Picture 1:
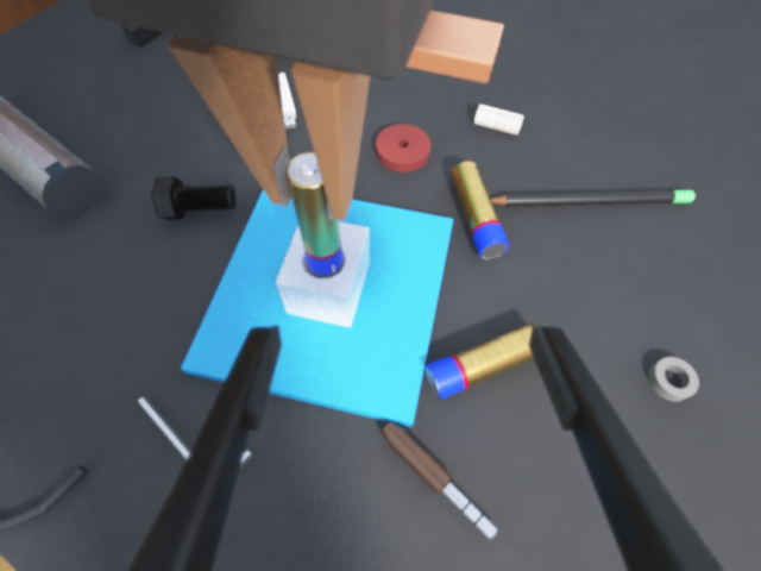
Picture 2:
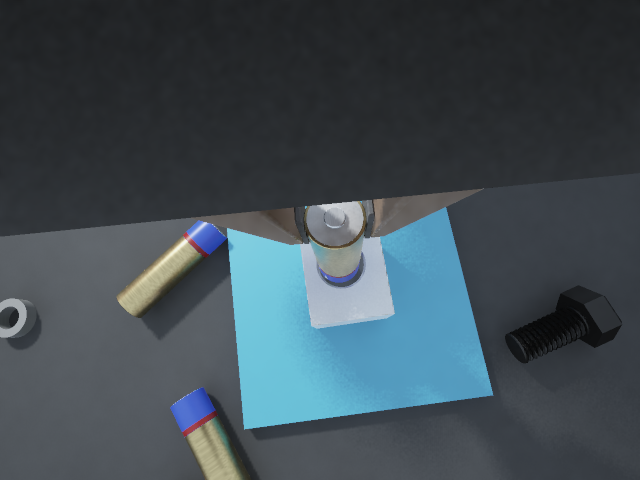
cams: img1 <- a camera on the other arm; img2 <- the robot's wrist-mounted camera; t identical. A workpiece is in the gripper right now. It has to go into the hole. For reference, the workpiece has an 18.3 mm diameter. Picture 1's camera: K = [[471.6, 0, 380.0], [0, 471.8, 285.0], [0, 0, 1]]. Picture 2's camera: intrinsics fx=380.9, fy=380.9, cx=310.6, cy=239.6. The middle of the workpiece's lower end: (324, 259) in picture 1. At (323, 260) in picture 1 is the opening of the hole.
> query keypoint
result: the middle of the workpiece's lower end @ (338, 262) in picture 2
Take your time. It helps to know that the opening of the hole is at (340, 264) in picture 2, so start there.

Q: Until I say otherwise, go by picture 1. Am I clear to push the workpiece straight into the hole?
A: Yes. It's lined up and straight, so push it straight in.
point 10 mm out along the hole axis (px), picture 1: (322, 249)
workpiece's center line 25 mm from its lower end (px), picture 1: (319, 230)
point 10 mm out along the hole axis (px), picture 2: (340, 259)
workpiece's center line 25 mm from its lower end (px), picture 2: (337, 250)
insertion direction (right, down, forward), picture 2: [0.09, 0.25, 0.96]
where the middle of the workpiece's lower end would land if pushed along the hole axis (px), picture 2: (339, 263)
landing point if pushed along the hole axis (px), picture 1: (325, 261)
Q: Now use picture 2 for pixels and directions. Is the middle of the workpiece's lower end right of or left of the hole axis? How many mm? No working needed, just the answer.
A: 0.9 mm left
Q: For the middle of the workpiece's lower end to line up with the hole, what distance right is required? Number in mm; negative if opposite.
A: 0.9
